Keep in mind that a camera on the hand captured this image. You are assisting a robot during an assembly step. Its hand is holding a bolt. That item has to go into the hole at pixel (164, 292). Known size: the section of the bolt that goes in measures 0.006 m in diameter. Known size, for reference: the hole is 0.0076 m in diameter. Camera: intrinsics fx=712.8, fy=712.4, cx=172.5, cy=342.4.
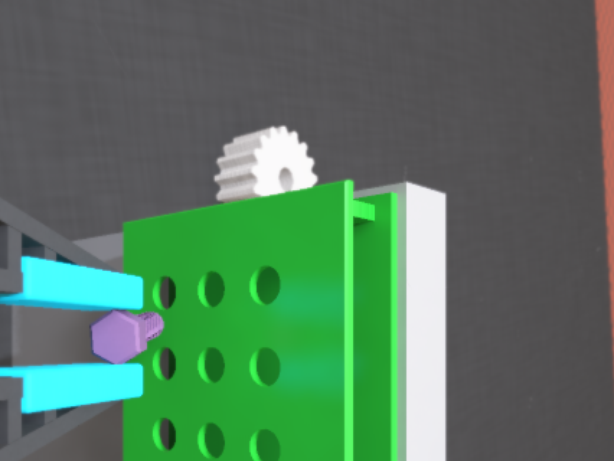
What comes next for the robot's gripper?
Tilt the bolt's tail end 4.7° toward the top of the picture and 34.1° further from the camera, pivoting on its tip. Move the bolt 7.1 mm toward the top of the picture. Then push it straight in.
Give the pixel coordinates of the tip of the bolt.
(150, 324)
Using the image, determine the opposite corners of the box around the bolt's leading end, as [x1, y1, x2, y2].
[138, 311, 163, 337]
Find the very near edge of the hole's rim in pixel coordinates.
(176, 293)
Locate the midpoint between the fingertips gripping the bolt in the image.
(115, 336)
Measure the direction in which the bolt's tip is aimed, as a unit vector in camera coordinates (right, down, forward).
[0.22, -0.12, 0.97]
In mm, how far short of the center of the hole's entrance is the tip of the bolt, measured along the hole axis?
3.4 mm
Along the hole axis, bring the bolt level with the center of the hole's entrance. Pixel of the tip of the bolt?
(162, 325)
